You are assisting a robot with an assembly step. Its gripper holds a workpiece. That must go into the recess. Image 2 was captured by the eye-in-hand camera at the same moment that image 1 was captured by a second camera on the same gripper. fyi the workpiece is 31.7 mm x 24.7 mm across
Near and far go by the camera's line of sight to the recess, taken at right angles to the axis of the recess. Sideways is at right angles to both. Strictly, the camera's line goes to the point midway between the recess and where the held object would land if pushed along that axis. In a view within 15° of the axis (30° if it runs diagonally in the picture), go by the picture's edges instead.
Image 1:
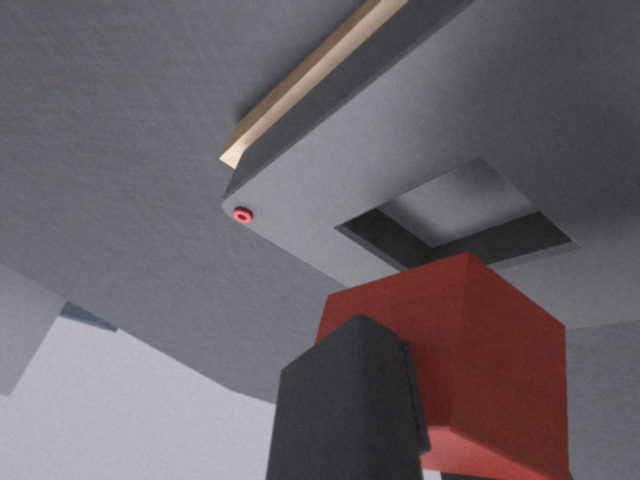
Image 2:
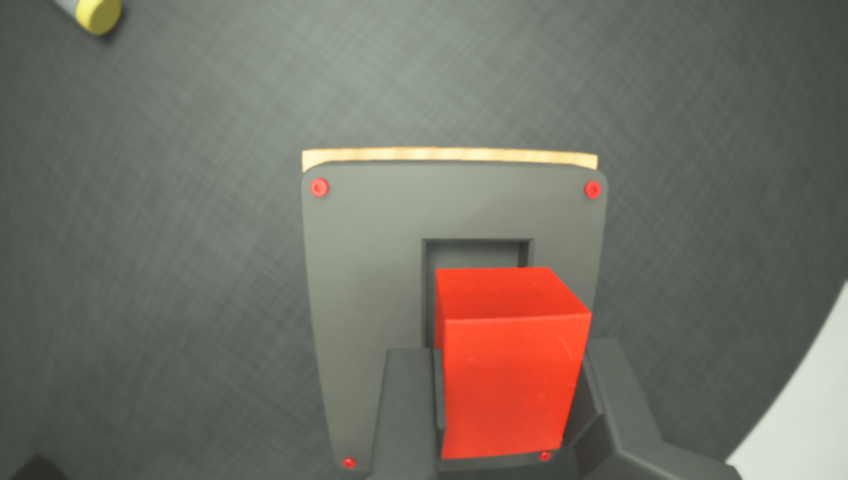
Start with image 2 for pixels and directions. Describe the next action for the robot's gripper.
It's lined up and straight, so slide it straight in.
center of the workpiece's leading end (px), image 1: (436, 307)
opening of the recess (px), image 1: (447, 236)
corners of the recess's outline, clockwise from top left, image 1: (340, 228), (479, 161), (573, 246), (426, 286)
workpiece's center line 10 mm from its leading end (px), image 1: (429, 362)
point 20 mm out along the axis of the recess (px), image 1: (435, 334)
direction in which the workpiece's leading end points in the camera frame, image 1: [0.25, -0.82, 0.51]
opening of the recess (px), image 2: (476, 304)
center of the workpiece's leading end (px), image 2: (488, 332)
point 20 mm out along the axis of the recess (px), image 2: (489, 343)
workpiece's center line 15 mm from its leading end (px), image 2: (501, 369)
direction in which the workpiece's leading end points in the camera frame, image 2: [-0.03, -0.27, 0.96]
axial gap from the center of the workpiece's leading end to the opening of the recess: 15.2 mm
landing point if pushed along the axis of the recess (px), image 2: (478, 304)
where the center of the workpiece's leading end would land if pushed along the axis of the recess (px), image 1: (445, 235)
